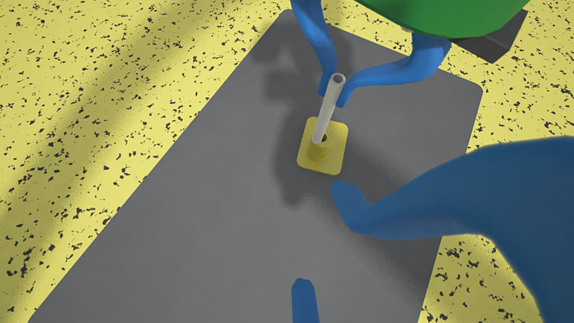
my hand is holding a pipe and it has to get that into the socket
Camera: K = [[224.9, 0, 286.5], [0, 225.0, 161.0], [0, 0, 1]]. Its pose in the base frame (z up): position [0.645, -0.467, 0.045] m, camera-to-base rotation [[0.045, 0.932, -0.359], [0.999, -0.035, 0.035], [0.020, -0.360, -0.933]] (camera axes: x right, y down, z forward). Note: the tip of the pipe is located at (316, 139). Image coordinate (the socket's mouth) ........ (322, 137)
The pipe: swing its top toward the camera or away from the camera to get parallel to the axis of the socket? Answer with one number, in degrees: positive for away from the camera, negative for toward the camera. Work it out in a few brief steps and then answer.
Tip at (316, 139)
50 mm back along its center line: (327, 107)
If it were straight, that would be at (327, 104)
The difference has a component of 2.7 px toward the camera
At about 1.3 px/mm, that's 2.7 / 1.3 = 2.1 mm
Its top leans asin(2.1 / 50) = 2° that way, so its tip points away from the camera
=> 2
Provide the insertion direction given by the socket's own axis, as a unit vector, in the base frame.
[0.00, 0.00, -1.00]
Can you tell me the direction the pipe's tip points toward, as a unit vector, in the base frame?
[-0.04, 0.00, -1.00]
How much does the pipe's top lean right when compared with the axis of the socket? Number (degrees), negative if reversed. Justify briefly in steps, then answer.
Tip at (316, 139)
50 mm back along its center line: (327, 107)
If it were straight, that would be at (327, 104)
The difference has a component of 1.1 px right
At about 1.56 px/mm, that's 1.1 / 1.56 = 0.7 mm
Its top leans asin(0.7 / 50) = 1° that way, so its tip points left
=> 1
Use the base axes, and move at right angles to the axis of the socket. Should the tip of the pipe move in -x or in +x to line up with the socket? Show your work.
Move right ≈ 3.9 mm, along [0.38, 0.93, 0.00]
Move away from the camera ≈ 6.2 mm, along [-0.93, 0.38, 0.00]
x: 3.9 × 0.38 + 6.2 × -0.93 = -4.3 mm
=> -x
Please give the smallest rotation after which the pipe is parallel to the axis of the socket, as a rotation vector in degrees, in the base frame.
[0, -3, 0]
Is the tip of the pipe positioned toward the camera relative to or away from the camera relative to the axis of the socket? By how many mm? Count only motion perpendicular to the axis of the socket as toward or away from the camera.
Toward, 6.2 mm
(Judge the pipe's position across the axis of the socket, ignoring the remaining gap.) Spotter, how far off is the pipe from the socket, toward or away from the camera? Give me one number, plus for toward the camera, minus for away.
+6.2 mm
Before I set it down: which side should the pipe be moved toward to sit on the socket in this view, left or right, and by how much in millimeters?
Right, 3.9 millimeters
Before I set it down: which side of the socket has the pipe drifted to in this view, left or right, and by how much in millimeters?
Left, 3.9 millimeters
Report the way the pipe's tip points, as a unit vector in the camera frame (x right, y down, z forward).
[-0.02, 0.32, 0.95]
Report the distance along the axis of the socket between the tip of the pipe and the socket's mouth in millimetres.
5.2 mm
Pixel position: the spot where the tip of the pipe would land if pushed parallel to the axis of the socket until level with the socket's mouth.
(315, 142)
